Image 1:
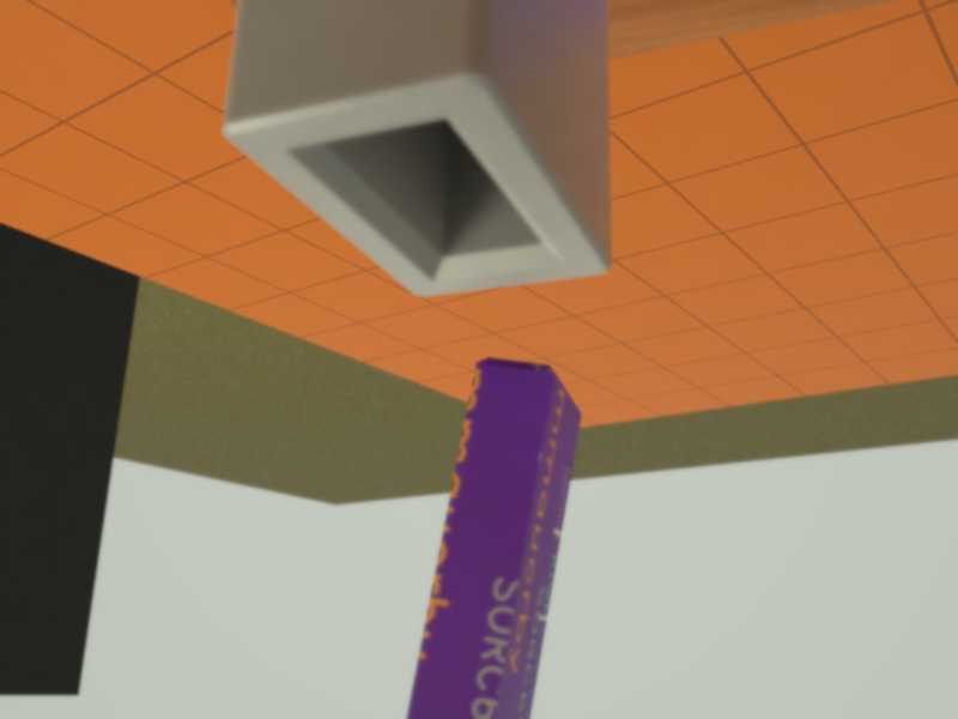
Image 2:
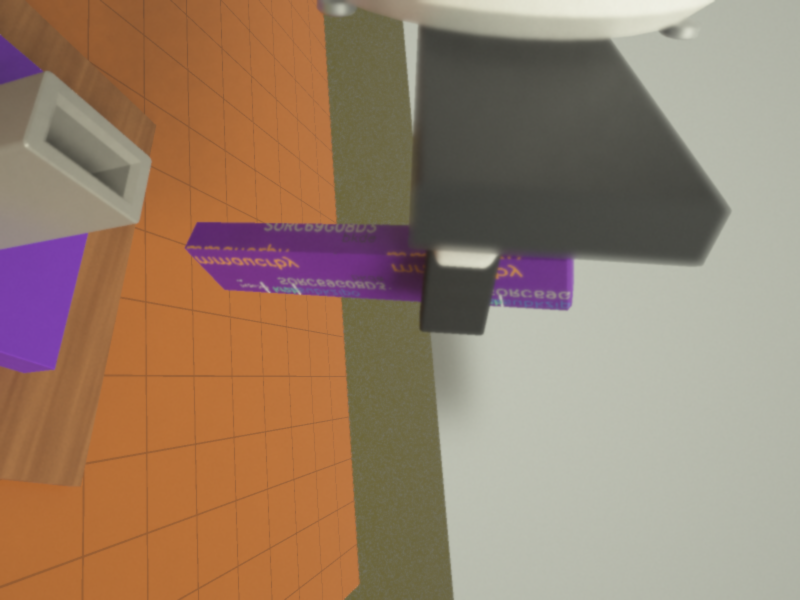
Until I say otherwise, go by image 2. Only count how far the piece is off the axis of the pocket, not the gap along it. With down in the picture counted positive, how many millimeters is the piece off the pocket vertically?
27 mm
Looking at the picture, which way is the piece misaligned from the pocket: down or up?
Down
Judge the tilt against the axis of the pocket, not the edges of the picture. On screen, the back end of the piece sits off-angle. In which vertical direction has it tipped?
Down
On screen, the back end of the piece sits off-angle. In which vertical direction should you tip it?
Up
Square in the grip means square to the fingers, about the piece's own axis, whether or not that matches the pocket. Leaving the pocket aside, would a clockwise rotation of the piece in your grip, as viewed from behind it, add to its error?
No
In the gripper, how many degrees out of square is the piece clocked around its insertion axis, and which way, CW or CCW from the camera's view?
16° CCW
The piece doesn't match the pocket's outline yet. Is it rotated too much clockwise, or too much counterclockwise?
It's rotated too much clockwise.
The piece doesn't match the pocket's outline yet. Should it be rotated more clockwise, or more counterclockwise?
It should be rotated more counterclockwise.
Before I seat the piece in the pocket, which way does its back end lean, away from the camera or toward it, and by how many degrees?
Toward the camera, by 5 degrees.
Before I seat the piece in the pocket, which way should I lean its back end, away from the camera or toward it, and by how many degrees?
Away from the camera, by 5 degrees.
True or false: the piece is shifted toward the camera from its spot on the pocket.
False
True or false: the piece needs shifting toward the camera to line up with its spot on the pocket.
True
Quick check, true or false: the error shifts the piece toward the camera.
False
